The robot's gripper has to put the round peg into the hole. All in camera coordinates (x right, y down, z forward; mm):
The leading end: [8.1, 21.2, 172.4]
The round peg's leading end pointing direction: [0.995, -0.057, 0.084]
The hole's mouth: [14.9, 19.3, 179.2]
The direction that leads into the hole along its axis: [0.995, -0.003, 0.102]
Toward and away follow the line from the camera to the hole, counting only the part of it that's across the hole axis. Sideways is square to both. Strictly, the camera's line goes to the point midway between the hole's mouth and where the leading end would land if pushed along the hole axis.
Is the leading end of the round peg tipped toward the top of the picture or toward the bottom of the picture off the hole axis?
up
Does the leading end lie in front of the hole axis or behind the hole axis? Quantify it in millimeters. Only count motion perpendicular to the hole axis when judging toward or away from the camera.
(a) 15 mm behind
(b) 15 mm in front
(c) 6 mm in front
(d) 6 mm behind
c
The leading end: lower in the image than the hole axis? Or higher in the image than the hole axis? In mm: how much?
3 mm lower
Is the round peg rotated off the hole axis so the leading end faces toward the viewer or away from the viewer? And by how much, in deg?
1° toward
